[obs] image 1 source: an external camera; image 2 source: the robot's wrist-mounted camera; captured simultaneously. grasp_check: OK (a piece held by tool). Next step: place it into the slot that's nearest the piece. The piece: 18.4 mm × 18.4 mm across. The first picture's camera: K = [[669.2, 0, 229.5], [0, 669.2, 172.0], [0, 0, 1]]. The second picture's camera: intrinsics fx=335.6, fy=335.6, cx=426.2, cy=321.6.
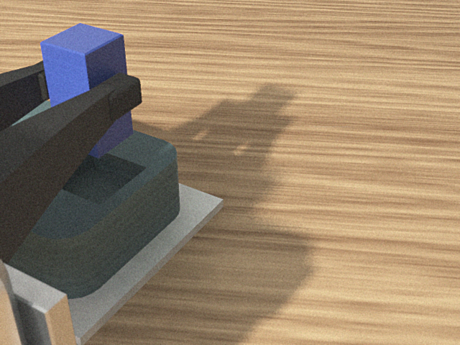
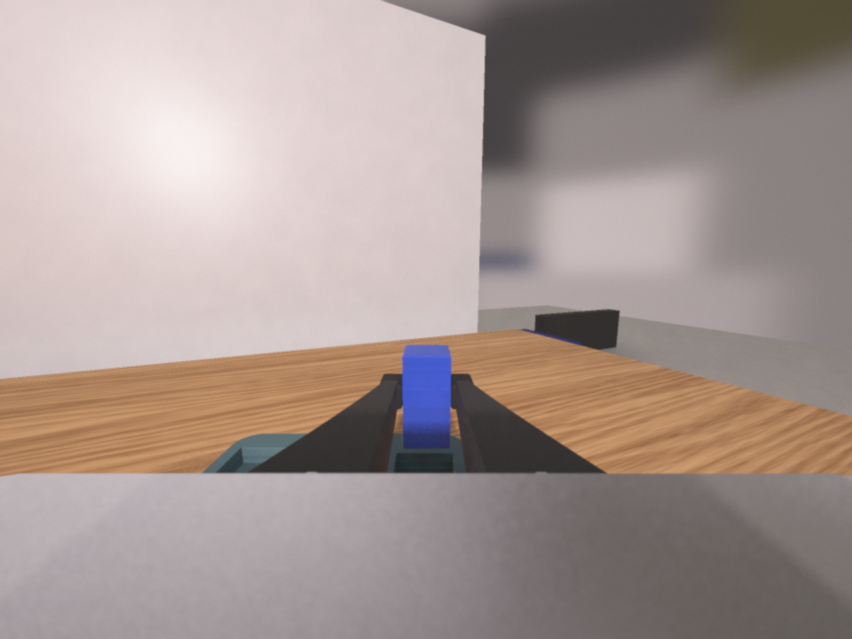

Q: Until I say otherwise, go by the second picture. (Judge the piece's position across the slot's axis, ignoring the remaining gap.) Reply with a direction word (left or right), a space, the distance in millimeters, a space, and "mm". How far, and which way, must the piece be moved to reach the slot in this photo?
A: left 1 mm
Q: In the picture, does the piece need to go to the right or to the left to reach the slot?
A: It needs to go to the left.
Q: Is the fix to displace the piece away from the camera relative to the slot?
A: No
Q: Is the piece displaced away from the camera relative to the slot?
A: Yes
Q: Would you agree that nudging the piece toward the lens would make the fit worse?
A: No
